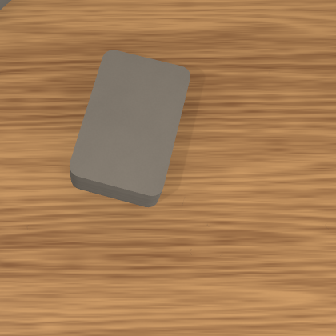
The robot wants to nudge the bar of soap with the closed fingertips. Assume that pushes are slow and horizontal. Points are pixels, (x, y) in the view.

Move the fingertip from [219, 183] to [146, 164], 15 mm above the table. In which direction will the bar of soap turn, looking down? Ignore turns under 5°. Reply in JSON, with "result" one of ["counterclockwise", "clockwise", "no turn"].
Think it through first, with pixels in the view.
In the view, it goes mostly left.
The center of mass is at [130, 127].
The push's line passes below the center of mass.
Pushing left, below the center of mass, turns it clockwise.
Answer: {"result": "clockwise"}
